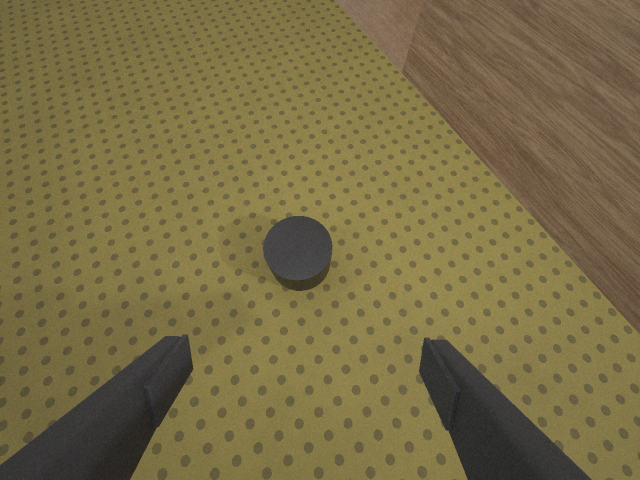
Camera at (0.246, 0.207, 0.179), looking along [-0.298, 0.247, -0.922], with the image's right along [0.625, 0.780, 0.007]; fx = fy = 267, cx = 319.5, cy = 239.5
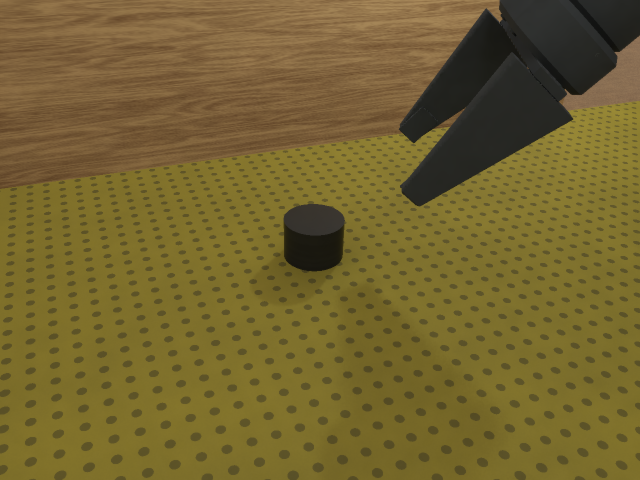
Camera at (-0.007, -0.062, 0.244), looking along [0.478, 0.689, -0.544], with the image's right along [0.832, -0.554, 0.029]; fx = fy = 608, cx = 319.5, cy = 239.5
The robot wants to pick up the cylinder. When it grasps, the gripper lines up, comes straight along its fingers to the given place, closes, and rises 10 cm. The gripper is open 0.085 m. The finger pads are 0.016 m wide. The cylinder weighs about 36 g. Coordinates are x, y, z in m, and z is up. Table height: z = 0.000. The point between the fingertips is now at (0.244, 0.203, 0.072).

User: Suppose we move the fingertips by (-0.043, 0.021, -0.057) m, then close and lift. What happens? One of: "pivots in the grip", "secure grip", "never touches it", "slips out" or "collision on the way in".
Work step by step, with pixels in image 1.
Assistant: Open fingertips: (228, 272) and (361, 273)
Their height above the table: 0.015 m
Way in: clear.
The fingers overlap it by 0.016 m from their tips.
Width at the pads: 0.038 m
Once gripped, the pads press on it about 25° from head-on.
Weight: about 36 g
Center of mass: (299, 254)
The pads can hold that.
Answer: secure grip

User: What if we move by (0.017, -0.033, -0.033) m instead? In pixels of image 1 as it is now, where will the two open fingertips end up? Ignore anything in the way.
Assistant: (175, 435) and (370, 438)

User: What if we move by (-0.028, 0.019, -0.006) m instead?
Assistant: (204, 267) and (398, 270)

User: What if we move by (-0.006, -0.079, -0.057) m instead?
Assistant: (94, 447) and (263, 449)

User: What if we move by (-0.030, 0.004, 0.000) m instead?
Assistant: (164, 281) and (372, 284)
